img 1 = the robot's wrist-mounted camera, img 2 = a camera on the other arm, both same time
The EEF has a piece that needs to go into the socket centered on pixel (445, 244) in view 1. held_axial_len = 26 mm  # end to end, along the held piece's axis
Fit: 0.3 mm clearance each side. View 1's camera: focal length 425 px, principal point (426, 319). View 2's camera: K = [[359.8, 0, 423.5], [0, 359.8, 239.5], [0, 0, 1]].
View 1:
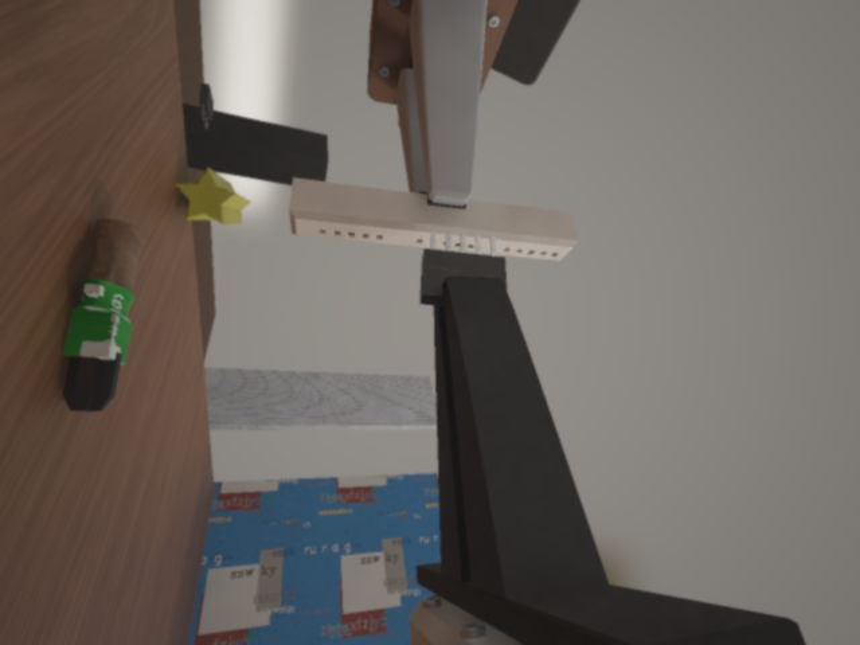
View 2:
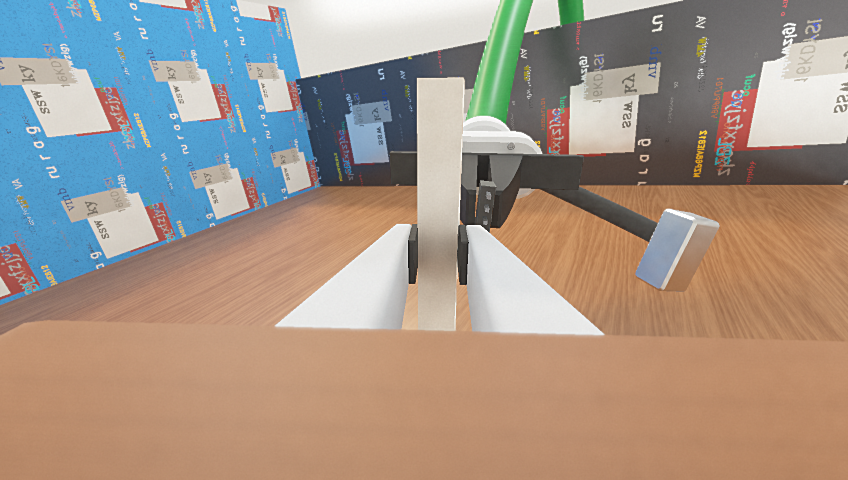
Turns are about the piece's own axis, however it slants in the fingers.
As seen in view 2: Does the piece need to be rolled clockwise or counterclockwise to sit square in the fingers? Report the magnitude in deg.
counterclockwise, 4°

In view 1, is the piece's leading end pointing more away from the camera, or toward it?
away

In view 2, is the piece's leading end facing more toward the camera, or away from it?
toward

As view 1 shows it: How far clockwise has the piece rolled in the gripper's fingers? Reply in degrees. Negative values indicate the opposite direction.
-4
